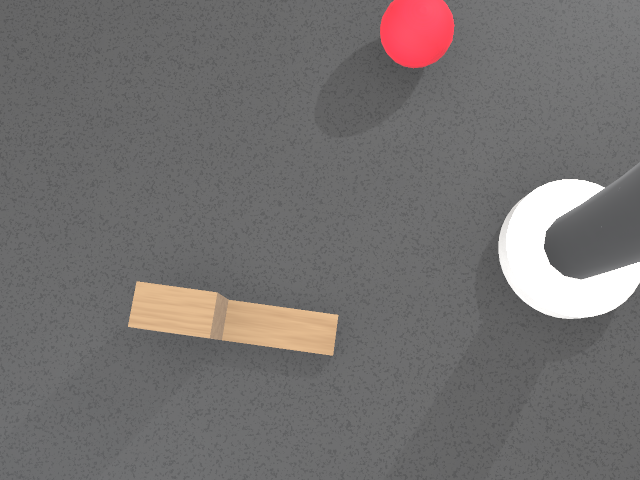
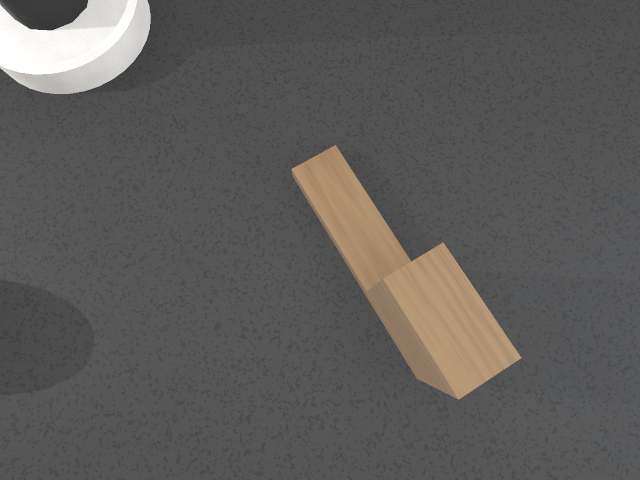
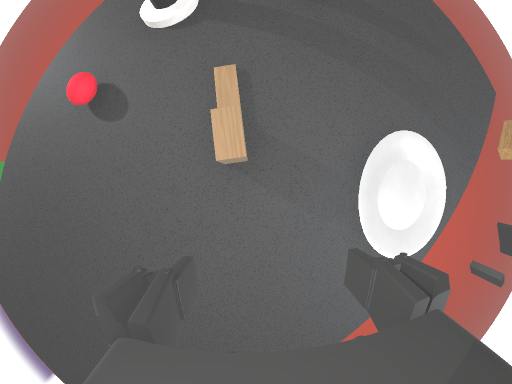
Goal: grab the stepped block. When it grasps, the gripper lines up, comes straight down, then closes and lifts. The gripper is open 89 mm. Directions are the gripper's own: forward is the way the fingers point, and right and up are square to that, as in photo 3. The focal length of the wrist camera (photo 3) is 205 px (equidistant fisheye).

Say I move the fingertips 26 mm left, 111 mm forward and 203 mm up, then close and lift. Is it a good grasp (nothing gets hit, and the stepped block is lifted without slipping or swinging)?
No

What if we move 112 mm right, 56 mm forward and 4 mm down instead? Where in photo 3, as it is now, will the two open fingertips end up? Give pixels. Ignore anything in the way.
(342, 242) and (413, 232)

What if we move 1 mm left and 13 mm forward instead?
(199, 265) and (336, 259)

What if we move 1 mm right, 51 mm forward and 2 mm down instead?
(213, 248) and (321, 244)
